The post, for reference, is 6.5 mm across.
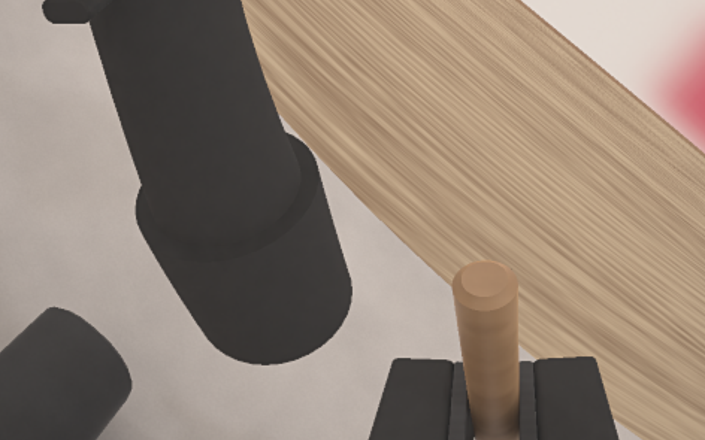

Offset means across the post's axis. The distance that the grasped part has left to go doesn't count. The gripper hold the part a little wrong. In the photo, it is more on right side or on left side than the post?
Left side
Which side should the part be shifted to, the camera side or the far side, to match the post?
The far side, 3 mm.
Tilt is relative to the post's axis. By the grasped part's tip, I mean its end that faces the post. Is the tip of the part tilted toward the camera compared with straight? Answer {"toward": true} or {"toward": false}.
{"toward": false}
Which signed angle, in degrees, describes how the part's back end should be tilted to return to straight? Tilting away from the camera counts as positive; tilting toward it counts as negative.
+2°
